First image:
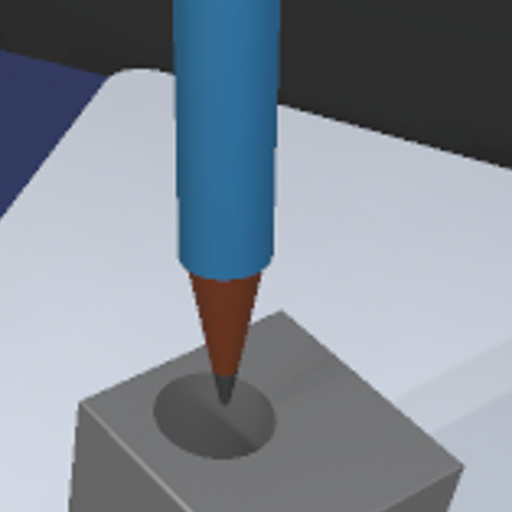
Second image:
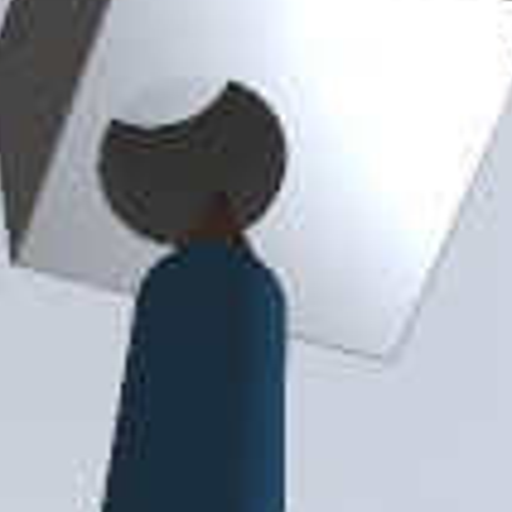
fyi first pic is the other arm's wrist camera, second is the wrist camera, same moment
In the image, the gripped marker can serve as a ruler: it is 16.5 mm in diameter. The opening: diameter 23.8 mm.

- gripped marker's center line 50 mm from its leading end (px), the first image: (225, 157)
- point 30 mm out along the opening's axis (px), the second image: (229, 268)
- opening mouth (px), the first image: (214, 414)
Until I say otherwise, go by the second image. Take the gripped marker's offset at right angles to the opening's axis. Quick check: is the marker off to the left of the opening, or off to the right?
It's off to the right.
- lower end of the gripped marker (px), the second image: (220, 198)
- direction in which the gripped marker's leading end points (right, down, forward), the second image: [0.06, -0.36, 0.93]
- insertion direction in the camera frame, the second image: [-0.12, -0.39, 0.92]
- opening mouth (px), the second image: (193, 162)
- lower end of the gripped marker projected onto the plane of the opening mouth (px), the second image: (213, 177)
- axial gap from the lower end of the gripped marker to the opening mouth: 6.2 mm
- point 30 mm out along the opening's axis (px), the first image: (238, 291)
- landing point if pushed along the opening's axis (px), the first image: (220, 426)
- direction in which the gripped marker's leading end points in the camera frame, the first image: [0.07, 0.75, 0.66]
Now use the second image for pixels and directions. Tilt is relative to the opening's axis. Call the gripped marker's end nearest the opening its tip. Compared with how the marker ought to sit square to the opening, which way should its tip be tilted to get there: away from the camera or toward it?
Toward it
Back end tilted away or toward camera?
toward
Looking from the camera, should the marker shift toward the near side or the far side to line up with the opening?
Near side
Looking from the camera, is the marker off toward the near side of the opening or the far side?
Far side
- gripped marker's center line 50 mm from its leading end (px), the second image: (203, 389)
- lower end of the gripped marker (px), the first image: (225, 403)
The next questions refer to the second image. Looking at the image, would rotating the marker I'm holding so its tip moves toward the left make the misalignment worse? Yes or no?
No
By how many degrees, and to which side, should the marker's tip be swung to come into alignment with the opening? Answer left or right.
9 degrees, left
